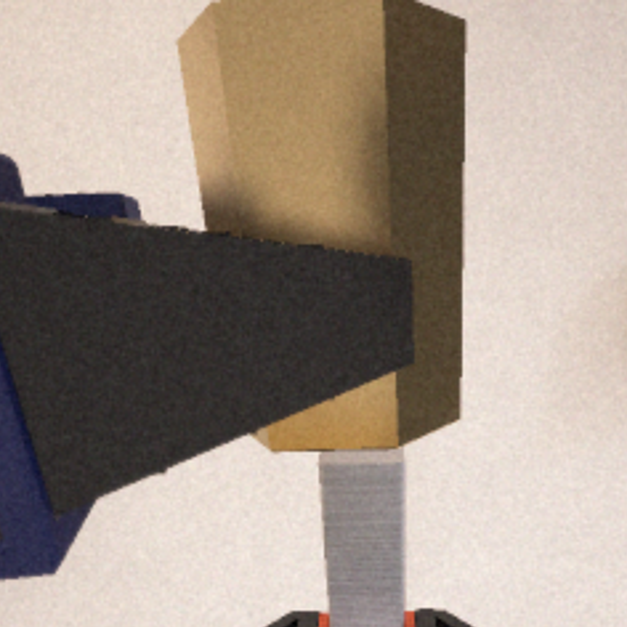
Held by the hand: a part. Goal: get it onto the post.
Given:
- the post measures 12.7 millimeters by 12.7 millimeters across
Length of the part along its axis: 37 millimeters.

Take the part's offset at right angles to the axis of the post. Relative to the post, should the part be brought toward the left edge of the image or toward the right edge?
It should be brought toward the right edge.

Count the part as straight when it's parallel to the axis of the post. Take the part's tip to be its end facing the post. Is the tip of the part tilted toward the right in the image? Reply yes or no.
yes

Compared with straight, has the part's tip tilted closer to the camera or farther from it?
Closer to the camera.

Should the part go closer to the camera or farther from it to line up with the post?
Farther

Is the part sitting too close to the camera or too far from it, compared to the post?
Too close

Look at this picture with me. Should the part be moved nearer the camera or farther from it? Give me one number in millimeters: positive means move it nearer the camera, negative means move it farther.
-18.2 mm
